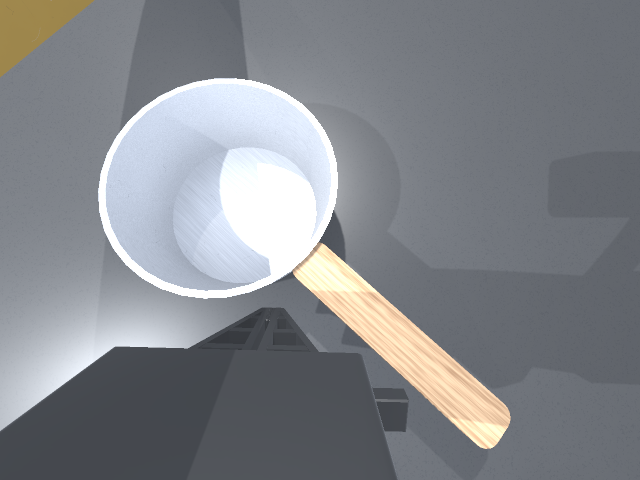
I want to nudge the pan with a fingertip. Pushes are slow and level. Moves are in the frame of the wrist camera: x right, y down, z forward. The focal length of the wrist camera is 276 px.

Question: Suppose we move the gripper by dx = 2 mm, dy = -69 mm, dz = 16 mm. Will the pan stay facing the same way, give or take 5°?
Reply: No

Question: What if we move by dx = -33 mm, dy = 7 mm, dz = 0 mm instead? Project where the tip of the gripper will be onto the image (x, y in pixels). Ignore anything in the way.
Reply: (211, 333)
